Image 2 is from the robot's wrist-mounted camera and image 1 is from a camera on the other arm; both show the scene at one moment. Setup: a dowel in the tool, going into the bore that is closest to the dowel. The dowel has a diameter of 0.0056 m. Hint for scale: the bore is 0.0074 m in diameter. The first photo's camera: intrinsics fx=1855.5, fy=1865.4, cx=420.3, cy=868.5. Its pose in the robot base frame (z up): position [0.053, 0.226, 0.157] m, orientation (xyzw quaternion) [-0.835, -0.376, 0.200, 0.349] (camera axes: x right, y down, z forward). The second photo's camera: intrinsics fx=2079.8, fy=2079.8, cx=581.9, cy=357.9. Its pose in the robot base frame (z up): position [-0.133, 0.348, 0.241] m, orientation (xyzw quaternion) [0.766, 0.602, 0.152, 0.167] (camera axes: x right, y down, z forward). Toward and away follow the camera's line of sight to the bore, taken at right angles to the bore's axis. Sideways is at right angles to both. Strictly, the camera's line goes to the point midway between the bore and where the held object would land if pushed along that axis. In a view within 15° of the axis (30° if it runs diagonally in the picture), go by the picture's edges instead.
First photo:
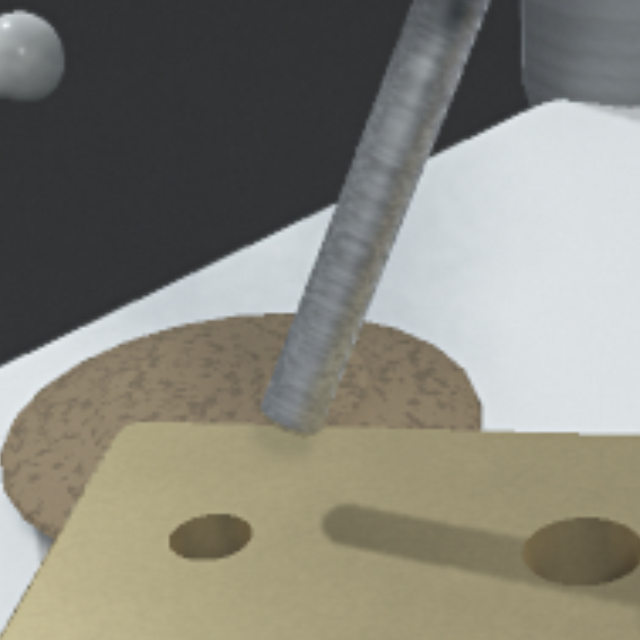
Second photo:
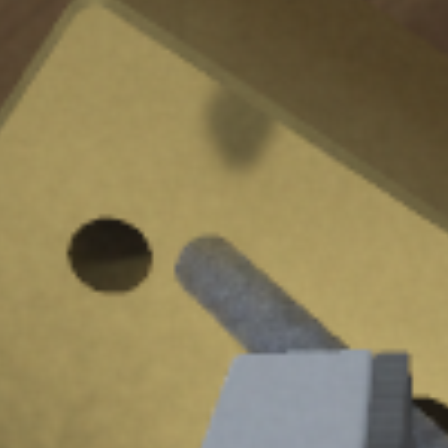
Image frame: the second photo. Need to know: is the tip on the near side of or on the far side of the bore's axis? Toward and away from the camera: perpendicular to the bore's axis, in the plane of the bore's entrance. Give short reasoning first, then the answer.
The second photo: tip at x=203, y=262, bore at x=110, y=256
The first photo: tip at x=288, y=424, bore at x=210, y=537
Let g be the gap along the axis, d the offset away from the second photo's camera, and s the offset to the right in the second photo
s ≈ 7.6 mm
In the second photo it looks -2.6 mm out along the axis: 0.43 g + 0.9 d - 0.04 s = -2.6
In the first photo it looks 8.4 mm out along the axis: 0.85 g - 0.52 d - 0.07 s = 8.4
Solving: g = 6.9 mm, d = -5.9 mm
Final answer: near side
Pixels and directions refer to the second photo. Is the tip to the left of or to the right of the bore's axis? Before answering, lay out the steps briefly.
Tip at x=203, y=262, bore at x=110, y=256
Gap along the axis ≈ 6.9 mm
Pushed straight in, it lands at x=213, y=231
Its miss has a component of 87.9 px right
Scale that way ≈ 11.5 px/mm
Offset = 87.9 / 11.5 = 7.6 mm
Final answer: right
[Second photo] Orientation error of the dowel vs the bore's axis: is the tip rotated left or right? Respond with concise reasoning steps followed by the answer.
Tip at x=203, y=262
10 mm back along its center line: x=250, y=305
If it were straight, that would be at x=187, y=311
The difference has a component of 56.8 px right
At about 12.42 px/mm, that's 56.8 / 12.42 = 4.6 mm
Its tail end leans asin(4.6 / 10) = 27° that way, so its tip points left
Final answer: left
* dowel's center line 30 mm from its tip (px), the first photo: x=420, y=81
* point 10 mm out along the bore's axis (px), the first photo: x=192, y=434
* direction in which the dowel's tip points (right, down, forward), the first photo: [-0.39, 0.80, 0.46]
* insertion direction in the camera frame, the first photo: [0.07, 0.73, 0.68]
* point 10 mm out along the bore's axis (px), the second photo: x=89, y=303
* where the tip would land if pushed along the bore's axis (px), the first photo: x=297, y=494
